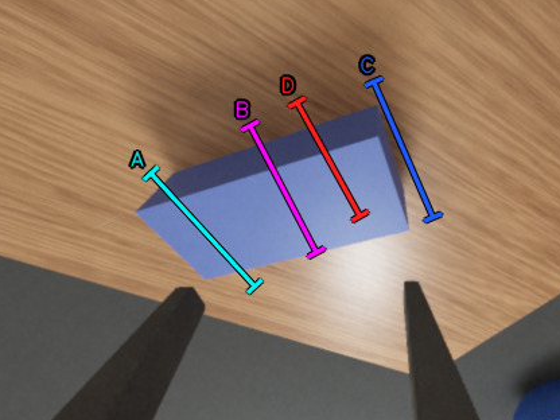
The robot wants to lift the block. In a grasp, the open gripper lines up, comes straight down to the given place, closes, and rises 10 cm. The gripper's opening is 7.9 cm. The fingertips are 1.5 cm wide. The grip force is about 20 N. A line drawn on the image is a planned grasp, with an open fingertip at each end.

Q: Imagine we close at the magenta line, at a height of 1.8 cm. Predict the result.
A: It's held firmly, and lifts cleanly.
